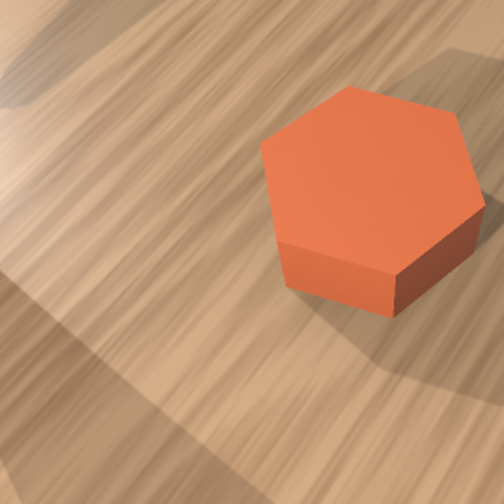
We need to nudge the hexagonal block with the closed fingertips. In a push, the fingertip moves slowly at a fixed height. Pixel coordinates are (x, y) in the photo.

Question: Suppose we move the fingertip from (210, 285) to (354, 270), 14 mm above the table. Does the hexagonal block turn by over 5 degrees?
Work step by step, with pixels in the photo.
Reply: In the photo, it goes mostly right.
The center of mass is at (370, 200).
The push's line passes below the center of mass.
Pushing right, below the center of mass, turns it counterclockwise.
Answer: Yes
